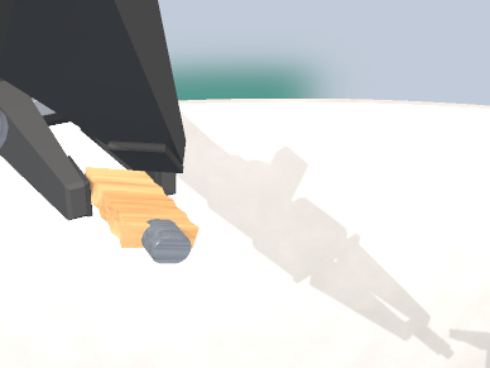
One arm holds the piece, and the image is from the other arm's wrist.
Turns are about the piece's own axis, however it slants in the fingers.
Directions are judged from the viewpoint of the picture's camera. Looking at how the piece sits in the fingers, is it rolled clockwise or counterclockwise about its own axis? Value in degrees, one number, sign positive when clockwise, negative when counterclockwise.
17
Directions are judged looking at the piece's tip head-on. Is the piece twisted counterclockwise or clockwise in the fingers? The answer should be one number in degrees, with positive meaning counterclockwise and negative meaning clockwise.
-17
